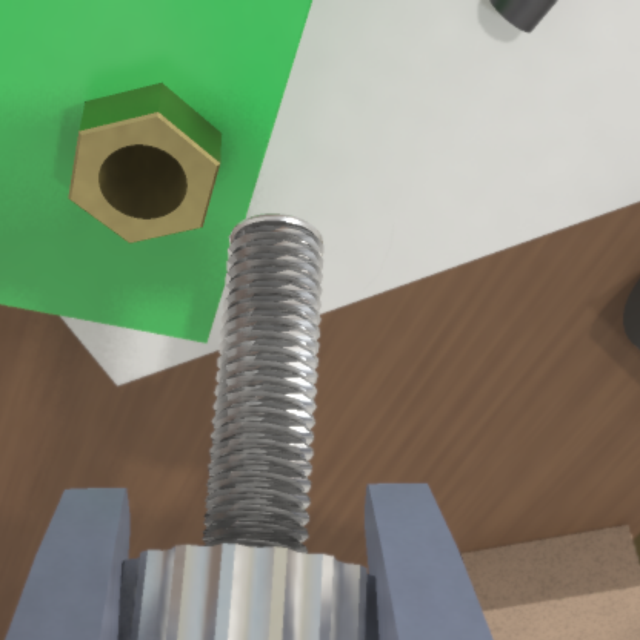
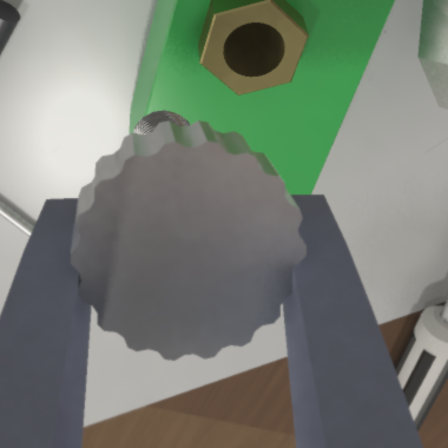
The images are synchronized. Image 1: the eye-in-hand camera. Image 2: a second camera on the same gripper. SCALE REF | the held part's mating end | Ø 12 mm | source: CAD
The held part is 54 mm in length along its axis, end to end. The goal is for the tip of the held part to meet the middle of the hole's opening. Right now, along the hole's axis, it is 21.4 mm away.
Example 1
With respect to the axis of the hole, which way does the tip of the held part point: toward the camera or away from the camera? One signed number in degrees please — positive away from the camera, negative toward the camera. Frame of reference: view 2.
20
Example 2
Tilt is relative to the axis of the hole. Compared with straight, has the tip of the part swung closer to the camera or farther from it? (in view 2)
farther
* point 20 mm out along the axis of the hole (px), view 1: [131, 272]
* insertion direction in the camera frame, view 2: [-0.05, -0.58, 0.81]
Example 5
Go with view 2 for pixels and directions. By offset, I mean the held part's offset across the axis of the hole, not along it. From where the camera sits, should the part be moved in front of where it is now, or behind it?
in front
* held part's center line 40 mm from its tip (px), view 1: [254, 549]
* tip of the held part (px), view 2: [162, 140]
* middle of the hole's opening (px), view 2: [254, 50]
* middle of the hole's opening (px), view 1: [143, 183]
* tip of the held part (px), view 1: [277, 238]
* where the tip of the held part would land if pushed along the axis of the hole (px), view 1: [275, 143]
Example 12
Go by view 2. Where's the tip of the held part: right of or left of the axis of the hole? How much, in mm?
left, 19.3 mm
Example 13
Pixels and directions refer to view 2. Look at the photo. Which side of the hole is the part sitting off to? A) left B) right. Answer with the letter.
A
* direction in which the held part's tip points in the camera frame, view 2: [-0.12, -0.26, 0.96]
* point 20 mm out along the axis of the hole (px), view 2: [264, 103]
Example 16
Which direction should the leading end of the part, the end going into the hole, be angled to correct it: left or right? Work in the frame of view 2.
right
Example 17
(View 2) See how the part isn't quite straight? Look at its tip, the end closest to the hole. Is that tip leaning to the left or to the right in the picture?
Left
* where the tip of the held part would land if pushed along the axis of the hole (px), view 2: [162, 80]
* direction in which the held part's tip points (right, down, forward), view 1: [0.06, -0.92, 0.39]
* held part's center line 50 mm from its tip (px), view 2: [187, 242]
